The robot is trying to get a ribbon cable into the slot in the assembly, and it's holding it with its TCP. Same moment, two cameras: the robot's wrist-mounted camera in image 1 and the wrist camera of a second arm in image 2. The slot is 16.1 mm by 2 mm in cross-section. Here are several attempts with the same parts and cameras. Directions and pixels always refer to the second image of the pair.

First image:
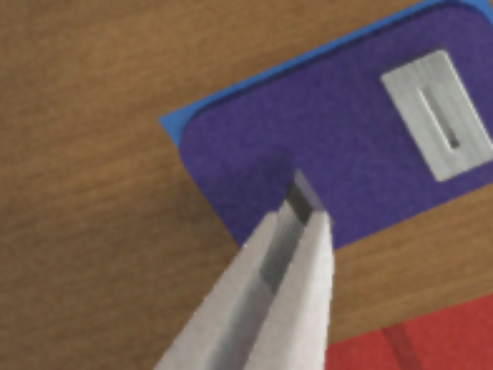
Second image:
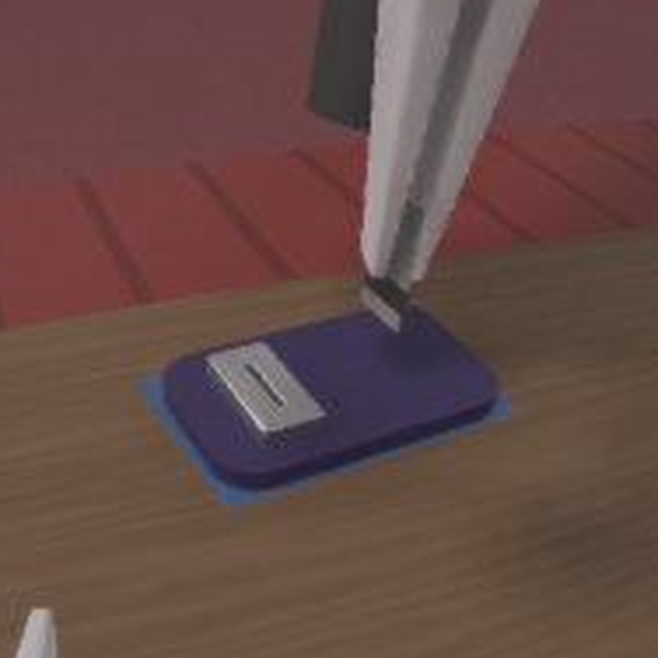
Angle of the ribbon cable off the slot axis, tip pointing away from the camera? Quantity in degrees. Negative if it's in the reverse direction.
-6
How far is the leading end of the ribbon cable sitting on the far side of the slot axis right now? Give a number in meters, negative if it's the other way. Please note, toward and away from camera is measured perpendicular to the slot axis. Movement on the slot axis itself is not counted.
0.0150
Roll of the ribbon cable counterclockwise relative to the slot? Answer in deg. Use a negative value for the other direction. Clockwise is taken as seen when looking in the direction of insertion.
0
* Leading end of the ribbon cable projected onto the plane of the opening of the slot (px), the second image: [373, 355]

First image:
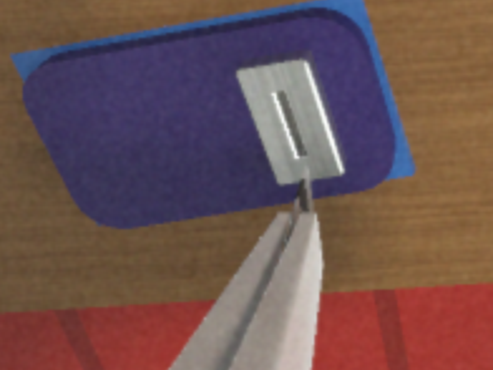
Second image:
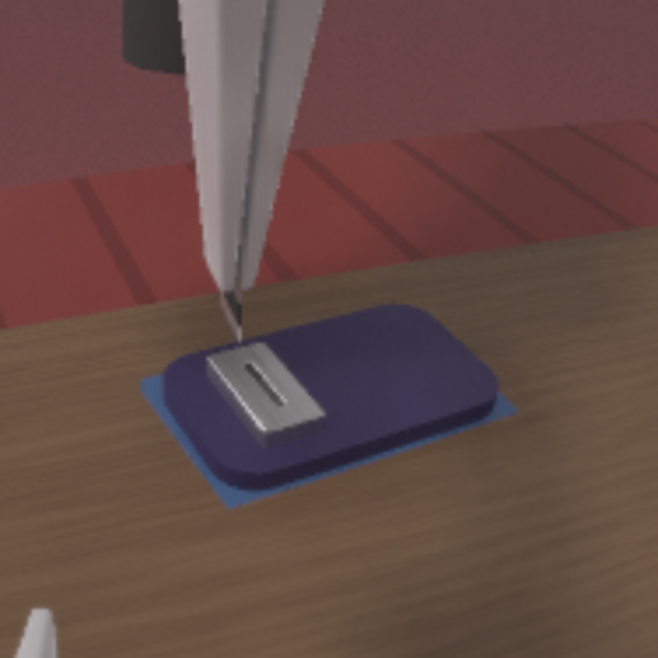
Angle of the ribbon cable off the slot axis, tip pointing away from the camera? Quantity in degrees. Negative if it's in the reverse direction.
1
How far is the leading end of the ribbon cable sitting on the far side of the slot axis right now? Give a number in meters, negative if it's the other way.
0.0087
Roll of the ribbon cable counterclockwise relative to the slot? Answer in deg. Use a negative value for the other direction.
-11
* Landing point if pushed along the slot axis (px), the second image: [229, 357]

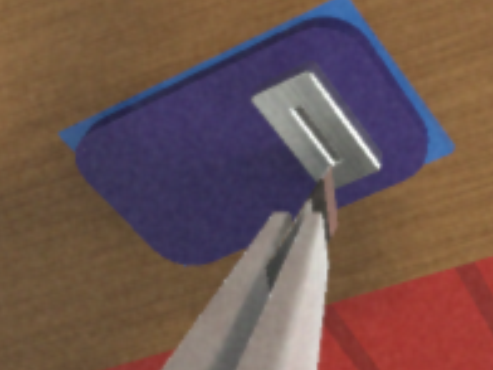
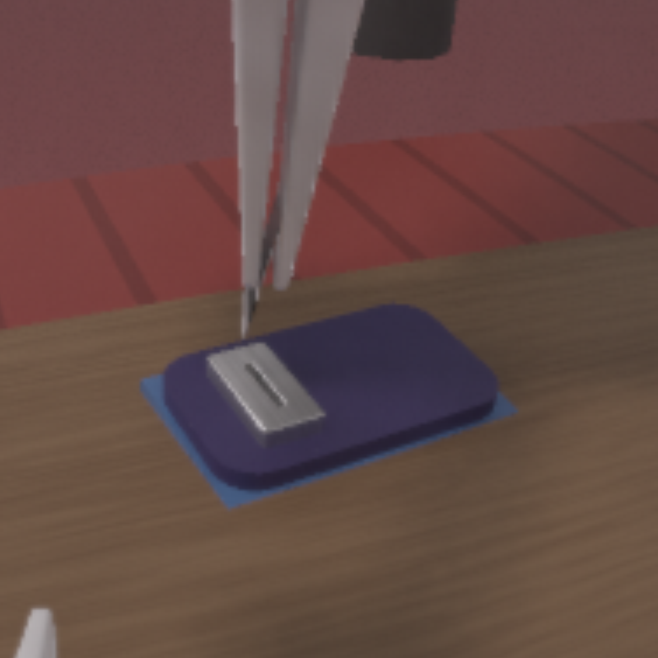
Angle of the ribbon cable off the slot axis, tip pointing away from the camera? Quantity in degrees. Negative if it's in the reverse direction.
1
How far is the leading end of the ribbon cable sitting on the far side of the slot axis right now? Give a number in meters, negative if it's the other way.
0.0049
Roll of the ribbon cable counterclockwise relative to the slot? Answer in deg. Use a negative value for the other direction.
-27
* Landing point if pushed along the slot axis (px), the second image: [241, 368]

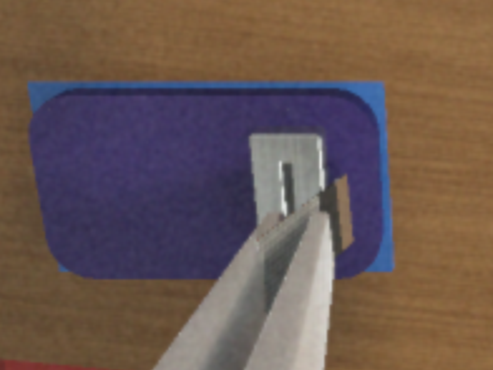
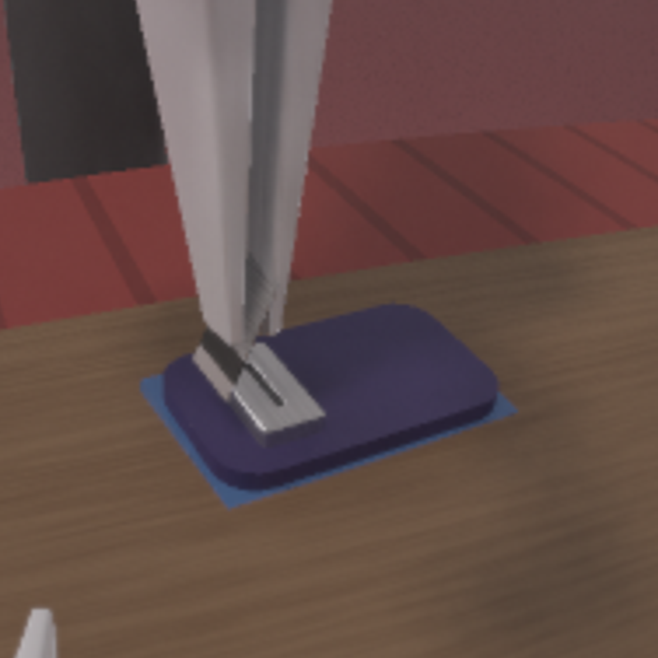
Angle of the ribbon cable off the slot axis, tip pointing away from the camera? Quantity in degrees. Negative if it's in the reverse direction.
-8
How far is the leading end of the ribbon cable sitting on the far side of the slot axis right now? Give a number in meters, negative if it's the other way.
-0.0075
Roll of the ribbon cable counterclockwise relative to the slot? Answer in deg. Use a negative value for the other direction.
3
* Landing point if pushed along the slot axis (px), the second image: [209, 402]

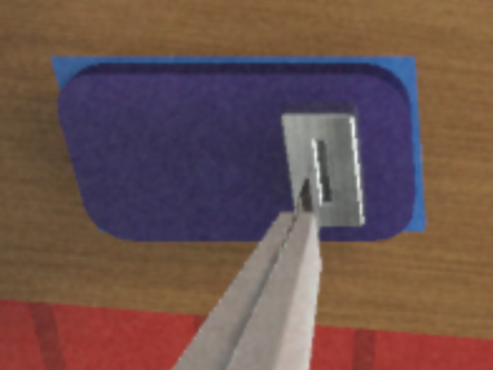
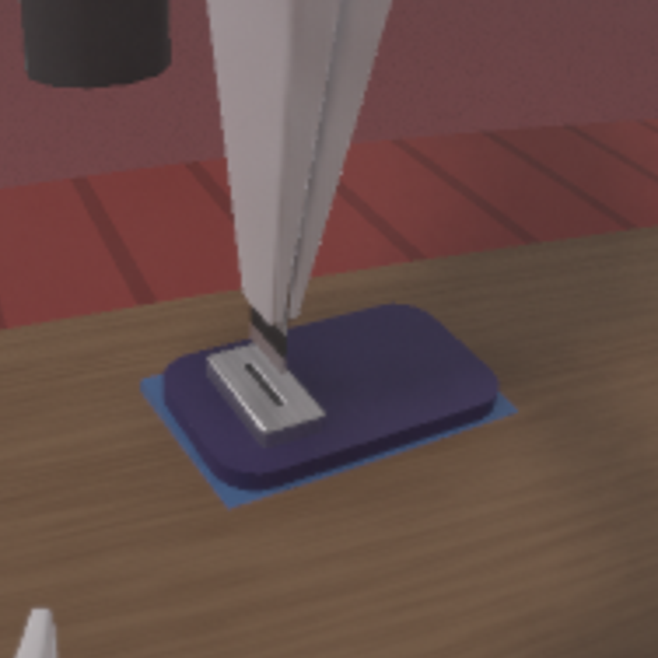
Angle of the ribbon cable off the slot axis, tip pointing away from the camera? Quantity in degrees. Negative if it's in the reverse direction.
0
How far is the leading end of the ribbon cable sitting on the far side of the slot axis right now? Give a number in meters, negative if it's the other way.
0.0000
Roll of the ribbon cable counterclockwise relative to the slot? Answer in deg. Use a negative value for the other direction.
0
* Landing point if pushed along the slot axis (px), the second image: [264, 383]
